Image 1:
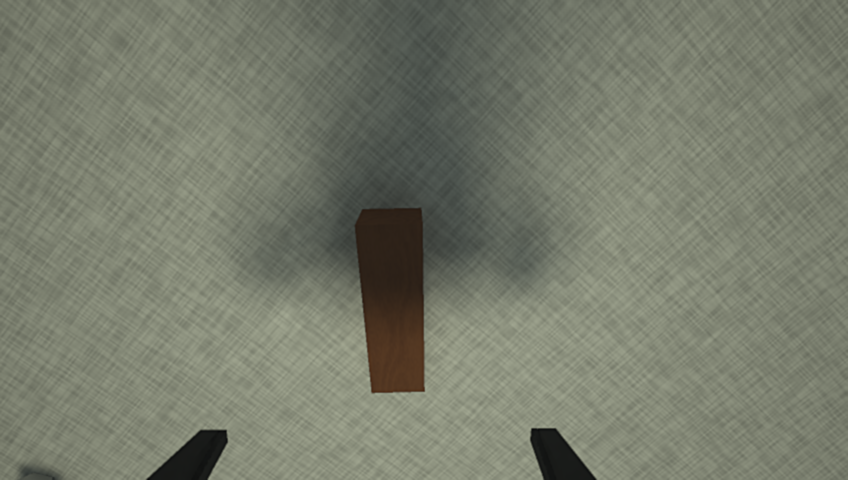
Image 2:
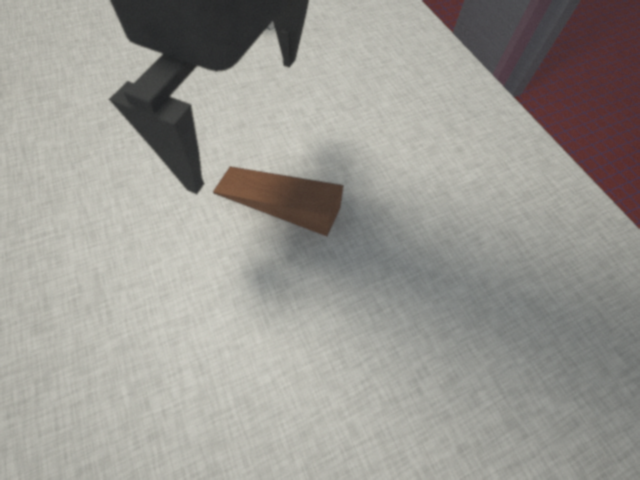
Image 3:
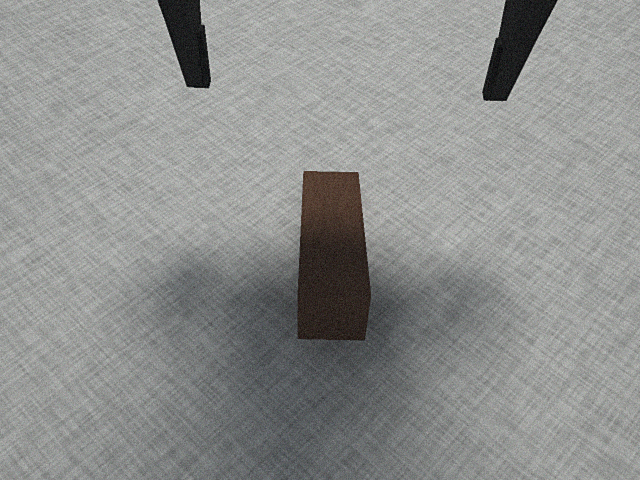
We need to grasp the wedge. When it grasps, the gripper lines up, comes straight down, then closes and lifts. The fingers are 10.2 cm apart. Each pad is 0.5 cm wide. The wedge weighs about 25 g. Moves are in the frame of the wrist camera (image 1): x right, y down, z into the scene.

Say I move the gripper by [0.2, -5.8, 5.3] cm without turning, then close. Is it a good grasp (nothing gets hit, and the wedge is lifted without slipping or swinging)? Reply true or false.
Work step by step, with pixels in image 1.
Open fingertips: [280, 256] and [508, 257]
Their height above the table: 0.8 cm
Way in: clear.
The fingers overlap it by 1.7 cm from their tips.
Width at the pads: 2.6 cm
Once gripped, the pads press on it head-on.
Weight: about 25 g
Center of mass: [393, 287], 1.4 cm horizontally from the middle of where it's gripped
The pads can hold that.
Answer: true

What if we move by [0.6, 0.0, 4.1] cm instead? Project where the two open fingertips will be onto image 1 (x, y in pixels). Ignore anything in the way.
[283, 395] and [523, 394]

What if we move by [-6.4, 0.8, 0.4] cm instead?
[44, 453] and [343, 452]

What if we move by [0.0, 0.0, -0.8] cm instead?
[217, 445] and [535, 443]
